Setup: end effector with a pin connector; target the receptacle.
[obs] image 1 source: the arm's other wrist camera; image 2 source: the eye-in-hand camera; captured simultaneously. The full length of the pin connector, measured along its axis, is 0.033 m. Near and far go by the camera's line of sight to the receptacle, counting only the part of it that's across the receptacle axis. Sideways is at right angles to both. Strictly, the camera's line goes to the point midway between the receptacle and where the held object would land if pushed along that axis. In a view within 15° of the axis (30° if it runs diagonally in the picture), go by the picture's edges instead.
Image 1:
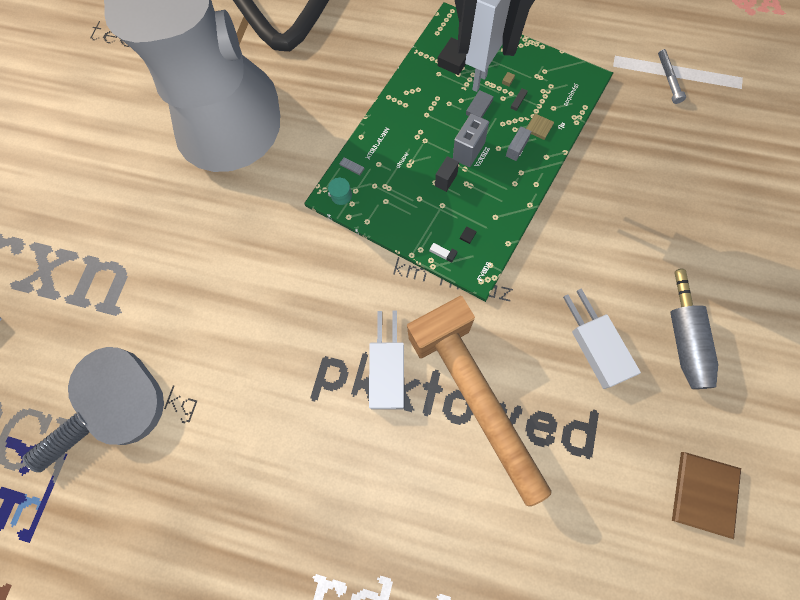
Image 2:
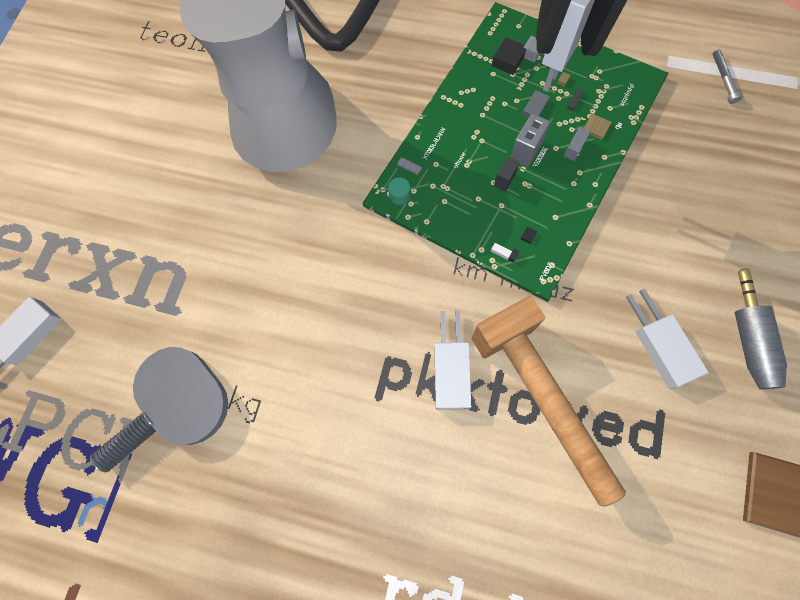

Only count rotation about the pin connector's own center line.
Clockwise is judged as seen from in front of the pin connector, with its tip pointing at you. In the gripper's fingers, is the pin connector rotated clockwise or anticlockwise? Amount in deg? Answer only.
anticlockwise, 27°
